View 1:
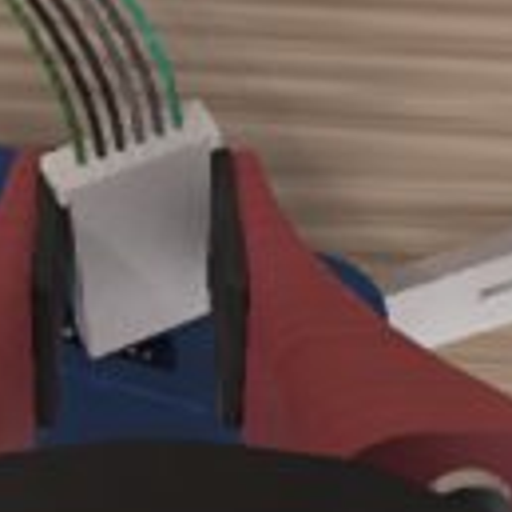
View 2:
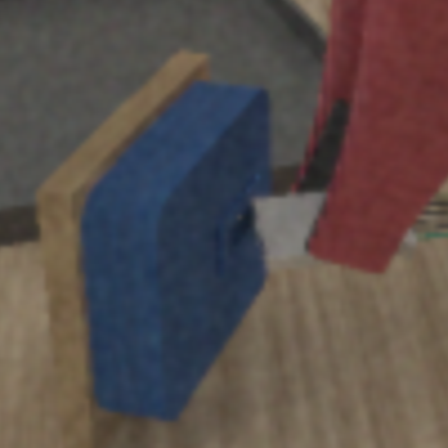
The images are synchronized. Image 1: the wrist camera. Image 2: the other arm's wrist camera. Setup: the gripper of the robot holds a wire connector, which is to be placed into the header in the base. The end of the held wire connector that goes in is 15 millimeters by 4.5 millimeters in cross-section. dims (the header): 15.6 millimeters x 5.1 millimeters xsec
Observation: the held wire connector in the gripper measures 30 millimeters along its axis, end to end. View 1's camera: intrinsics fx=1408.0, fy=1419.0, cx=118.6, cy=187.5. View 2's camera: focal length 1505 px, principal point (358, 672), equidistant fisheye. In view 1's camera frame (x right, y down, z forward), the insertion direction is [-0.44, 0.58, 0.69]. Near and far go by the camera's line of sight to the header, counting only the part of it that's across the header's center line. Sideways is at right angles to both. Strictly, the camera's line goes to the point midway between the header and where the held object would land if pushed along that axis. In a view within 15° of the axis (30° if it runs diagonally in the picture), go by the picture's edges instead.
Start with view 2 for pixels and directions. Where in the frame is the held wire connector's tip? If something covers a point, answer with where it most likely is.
(258, 235)
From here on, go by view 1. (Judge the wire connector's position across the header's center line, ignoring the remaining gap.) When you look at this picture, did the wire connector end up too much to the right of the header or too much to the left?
right
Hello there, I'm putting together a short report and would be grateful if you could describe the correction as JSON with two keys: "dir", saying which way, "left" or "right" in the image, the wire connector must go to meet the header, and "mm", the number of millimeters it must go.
{"dir": "left", "mm": 1.4}
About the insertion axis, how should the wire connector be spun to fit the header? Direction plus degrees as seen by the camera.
CW 25°
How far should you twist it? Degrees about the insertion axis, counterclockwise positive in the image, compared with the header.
-25
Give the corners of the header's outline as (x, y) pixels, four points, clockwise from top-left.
(51, 299), (175, 336), (176, 374), (49, 337)
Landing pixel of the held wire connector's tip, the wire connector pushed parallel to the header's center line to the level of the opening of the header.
(131, 337)
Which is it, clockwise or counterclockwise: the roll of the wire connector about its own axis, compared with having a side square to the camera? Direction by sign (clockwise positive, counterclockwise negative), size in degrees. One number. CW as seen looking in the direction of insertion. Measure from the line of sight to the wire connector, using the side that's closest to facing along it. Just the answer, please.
-20
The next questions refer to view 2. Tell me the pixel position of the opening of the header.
(243, 225)
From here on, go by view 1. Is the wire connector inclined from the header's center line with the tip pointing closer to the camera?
No
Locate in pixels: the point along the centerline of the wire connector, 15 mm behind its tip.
(138, 238)
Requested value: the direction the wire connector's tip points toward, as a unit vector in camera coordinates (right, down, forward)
[0.07, 0.63, 0.77]
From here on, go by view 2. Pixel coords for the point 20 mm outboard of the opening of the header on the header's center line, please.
(341, 240)
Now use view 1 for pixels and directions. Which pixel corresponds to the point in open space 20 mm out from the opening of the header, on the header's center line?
(200, 237)
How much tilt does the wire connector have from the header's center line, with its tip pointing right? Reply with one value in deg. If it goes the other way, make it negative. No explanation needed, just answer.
24
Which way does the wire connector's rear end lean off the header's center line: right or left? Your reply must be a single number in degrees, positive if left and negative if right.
24
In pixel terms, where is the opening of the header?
(114, 337)
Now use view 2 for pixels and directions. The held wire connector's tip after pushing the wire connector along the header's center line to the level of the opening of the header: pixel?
(239, 233)
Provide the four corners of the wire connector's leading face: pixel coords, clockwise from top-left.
(251, 199), (266, 259), (264, 272), (250, 213)
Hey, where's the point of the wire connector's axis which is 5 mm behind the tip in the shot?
(283, 232)
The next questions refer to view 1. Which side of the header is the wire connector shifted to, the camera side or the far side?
The far side, 1.6 mm.
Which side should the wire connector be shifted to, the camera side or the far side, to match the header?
The camera side, 1.6 mm.
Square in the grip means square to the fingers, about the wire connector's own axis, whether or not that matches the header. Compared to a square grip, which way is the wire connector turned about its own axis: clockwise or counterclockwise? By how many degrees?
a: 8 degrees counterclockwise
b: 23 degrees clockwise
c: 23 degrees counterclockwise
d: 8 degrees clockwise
c
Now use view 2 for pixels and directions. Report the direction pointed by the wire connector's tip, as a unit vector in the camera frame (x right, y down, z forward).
[-0.97, 0.17, -0.18]
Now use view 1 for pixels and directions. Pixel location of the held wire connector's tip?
(146, 320)
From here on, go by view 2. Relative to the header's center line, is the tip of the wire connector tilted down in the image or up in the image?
Down
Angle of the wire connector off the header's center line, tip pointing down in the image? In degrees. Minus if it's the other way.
16
